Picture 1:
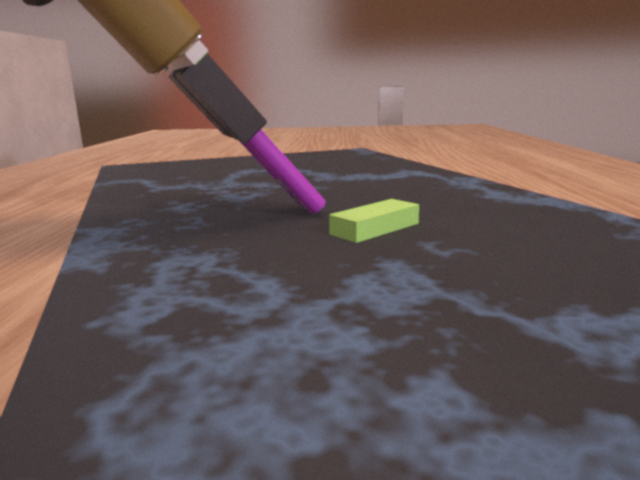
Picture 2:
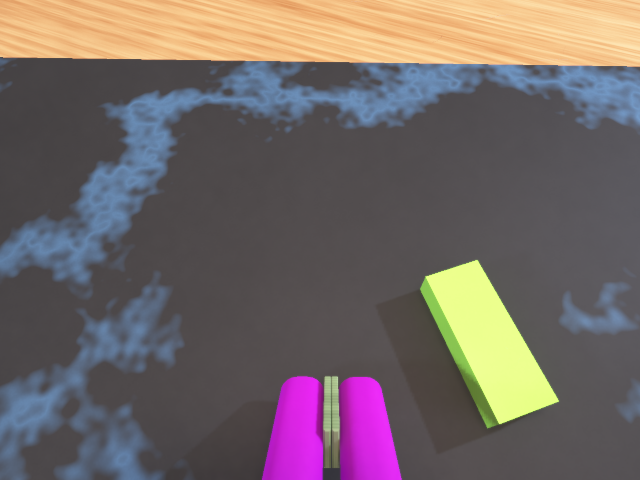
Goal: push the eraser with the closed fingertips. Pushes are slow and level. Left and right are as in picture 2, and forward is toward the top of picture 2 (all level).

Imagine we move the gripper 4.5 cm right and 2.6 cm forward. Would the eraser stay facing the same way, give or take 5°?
No
